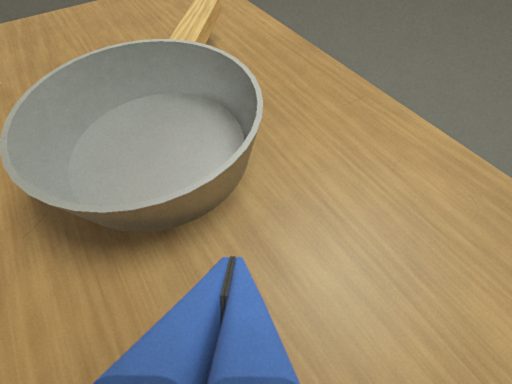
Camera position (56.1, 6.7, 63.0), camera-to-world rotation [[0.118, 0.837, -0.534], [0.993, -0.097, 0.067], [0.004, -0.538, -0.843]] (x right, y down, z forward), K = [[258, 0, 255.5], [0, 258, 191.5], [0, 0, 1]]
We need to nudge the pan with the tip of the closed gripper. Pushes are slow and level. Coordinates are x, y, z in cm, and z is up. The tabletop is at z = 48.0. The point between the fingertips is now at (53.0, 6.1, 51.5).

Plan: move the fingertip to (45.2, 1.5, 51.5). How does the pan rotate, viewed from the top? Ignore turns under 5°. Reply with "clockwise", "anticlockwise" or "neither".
clockwise

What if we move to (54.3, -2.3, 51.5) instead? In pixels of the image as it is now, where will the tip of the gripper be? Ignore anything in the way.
(21, 335)

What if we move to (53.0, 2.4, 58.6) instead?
(22, 199)

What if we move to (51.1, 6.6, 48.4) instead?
(244, 256)

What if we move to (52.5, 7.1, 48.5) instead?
(254, 278)

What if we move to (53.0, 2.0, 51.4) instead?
(137, 286)
